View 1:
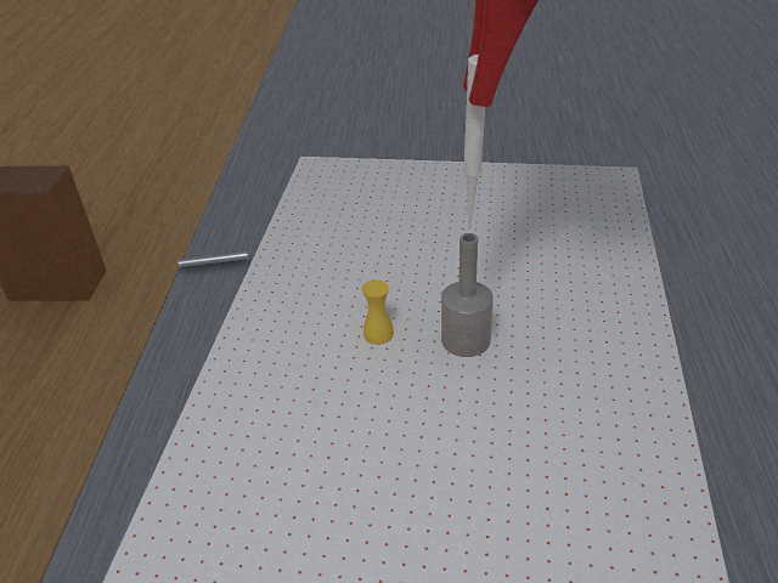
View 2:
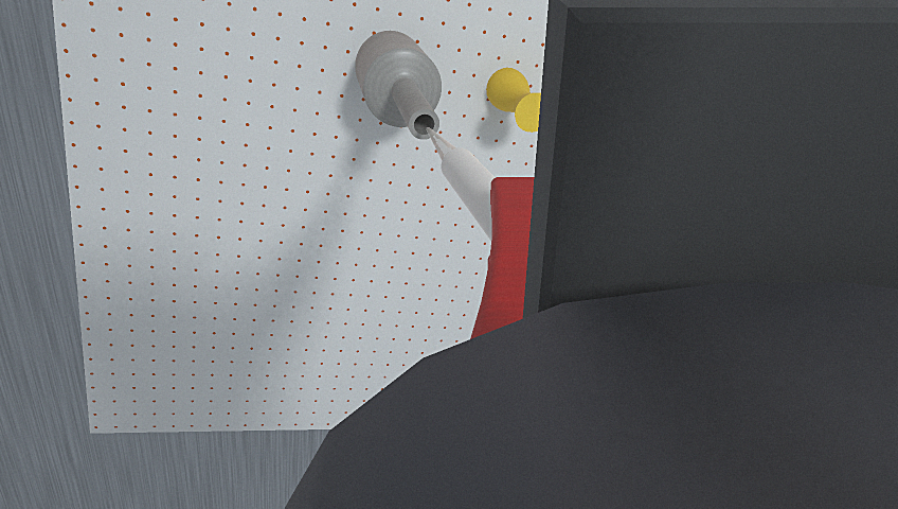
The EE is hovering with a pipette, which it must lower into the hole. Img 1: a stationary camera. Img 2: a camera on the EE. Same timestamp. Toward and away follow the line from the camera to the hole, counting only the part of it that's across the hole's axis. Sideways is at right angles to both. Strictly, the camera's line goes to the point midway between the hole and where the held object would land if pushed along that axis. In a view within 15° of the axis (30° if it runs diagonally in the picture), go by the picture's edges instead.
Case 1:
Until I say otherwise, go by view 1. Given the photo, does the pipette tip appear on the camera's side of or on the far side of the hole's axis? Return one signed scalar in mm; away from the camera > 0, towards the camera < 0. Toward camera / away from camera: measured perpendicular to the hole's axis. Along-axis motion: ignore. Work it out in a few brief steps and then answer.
View 1: tip at [469, 229], hole at [469, 238]
View 2: tip at [428, 129], hole at [424, 124]
Let g be the gap along the axis, d the offset away from view 1's camera, and s the offset to the right in view 1
s ≈ 0.1 mm
In view 1 it looks 5.8 mm out along the axis: 0.82 g + 0.58 d = 5.8
In view 2 it looks 0.4 mm across the axis (right is positive): -0.63 d - 0.78 s = 0.4
Solving: g = 7.6 mm, d = -0.8 mm
=> -0.8
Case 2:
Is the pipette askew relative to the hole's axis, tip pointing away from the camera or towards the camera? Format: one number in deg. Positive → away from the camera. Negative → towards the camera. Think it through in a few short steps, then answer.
Tip at [469, 229]
50 mm back along its center line: [472, 167]
If it were straight, that would be at [471, 163]
The difference has a component of 3.9 px towards the camera
At about 0.81 px/mm, that's 3.9 / 0.81 = 4.8 mm
Its back end leans asin(4.8 / 50) = 6° that way, so its tip points away from the camera
=> 6
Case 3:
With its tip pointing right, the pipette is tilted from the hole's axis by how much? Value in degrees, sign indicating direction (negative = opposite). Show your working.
Tip at [469, 229]
50 mm back along its center line: [472, 167]
If it were straight, that would be at [471, 163]
The difference has a component of 1.4 px right
At about 1.62 px/mm, that's 1.4 / 1.62 = 0.9 mm
Its back end leans asin(0.9 / 50) = 1° that way, so its tip points left
=> -1
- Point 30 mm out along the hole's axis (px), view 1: [470, 200]
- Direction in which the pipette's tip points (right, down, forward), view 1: [0.04, 0.71, 0.71]
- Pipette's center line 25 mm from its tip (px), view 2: [442, 146]
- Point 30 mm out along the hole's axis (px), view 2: [440, 152]
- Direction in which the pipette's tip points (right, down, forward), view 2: [-0.23, -0.41, 0.88]
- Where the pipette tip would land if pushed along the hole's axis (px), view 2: [424, 122]
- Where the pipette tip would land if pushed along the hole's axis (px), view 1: [469, 238]
